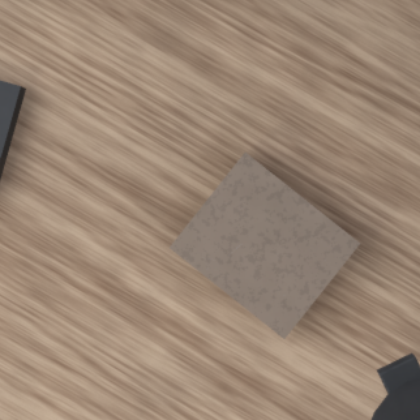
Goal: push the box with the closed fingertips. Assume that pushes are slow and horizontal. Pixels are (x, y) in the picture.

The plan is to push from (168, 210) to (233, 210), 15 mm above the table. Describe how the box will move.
It slides, and turns clockwise by about 15° (seen from above).
